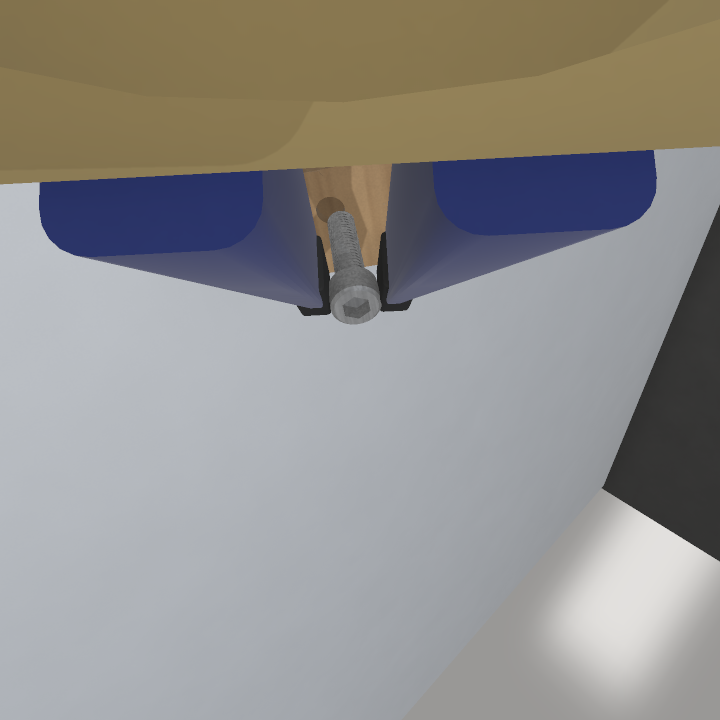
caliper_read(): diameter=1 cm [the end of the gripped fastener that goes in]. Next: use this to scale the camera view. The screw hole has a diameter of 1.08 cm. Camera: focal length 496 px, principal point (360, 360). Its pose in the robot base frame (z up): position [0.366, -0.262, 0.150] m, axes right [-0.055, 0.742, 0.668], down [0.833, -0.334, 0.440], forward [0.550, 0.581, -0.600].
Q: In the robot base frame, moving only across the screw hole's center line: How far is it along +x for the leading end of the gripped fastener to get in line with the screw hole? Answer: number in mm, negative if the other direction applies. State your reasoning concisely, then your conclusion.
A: Move right ≈ -3.6 mm, along [-0.04, 0.77, 0.63]
Move farther from the camera ≈ 0.3 mm, along [0.98, 0.15, -0.12]
x: -3.6 × -0.04 + 0.3 × 0.98 = 0.4 mm
=> 0.4
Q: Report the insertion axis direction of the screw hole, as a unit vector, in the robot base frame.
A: [-0.19, 0.62, -0.76]
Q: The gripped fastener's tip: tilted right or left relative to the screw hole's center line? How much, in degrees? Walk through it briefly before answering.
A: Tip at (340, 222)
30 mm back along its center line: (350, 274)
If it were straight, that would be at (341, 270)
The difference has a component of 8.5 px right
At about 3.14 px/mm, that's 8.5 / 3.14 = 2.7 mm
Its back end leans asin(2.7 / 30) = 5° that way, so its tip points left
=> 5° left
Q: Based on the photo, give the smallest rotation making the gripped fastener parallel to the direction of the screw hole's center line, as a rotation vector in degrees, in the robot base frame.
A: [5, -2, -3]
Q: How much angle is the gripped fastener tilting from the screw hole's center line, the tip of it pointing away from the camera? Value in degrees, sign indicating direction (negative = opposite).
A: -3
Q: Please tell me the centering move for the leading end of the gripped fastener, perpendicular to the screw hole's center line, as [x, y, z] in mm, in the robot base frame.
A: [0.4, -2.7, -2.3]
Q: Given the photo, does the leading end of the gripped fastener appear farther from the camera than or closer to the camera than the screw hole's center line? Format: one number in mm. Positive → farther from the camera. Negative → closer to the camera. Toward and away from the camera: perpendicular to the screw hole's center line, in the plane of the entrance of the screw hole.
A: -0.3
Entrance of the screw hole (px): (330, 210)
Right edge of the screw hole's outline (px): (345, 210)
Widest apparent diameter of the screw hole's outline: 29 px
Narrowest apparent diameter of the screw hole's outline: 26 px
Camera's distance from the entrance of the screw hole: 19.4 cm
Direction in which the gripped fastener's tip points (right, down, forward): [-0.13, -0.74, 0.66]
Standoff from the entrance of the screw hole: 9.3 mm
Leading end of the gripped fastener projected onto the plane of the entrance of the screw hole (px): (340, 209)
